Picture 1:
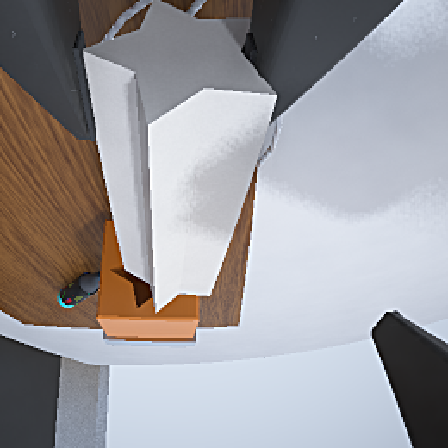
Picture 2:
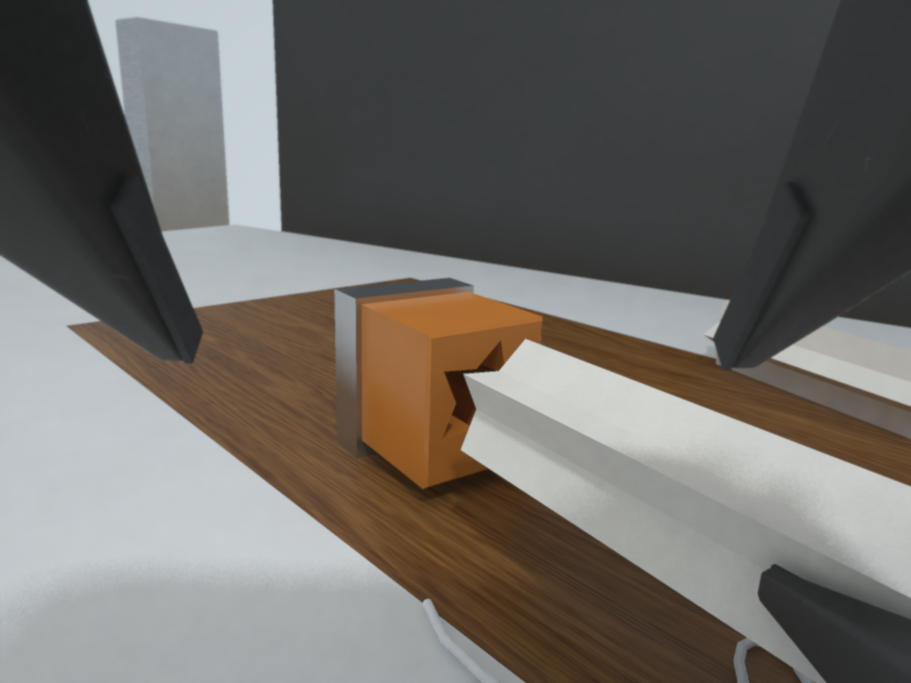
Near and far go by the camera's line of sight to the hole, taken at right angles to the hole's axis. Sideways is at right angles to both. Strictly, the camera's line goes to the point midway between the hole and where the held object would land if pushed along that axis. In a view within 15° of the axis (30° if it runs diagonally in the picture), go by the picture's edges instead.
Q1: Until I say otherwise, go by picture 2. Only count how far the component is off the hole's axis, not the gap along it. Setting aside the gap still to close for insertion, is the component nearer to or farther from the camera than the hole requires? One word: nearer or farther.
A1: nearer
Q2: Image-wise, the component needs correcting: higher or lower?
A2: Lower
